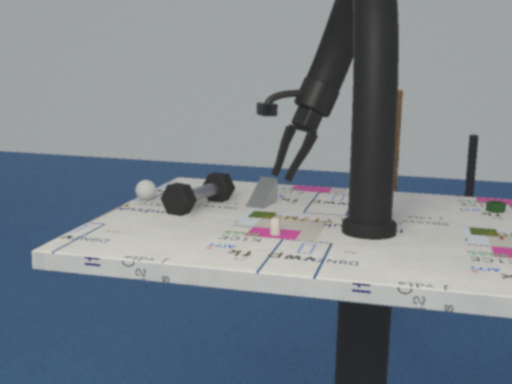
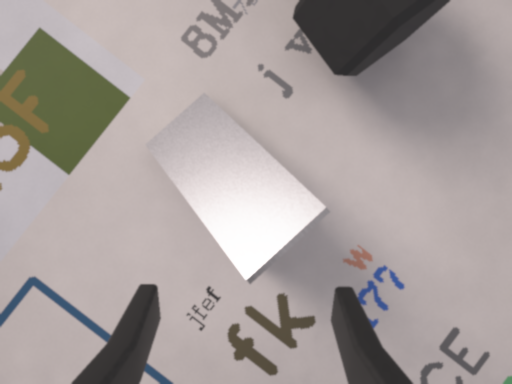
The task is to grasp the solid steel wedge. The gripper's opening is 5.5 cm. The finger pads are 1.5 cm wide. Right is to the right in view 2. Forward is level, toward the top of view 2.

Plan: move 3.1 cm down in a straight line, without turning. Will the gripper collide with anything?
No
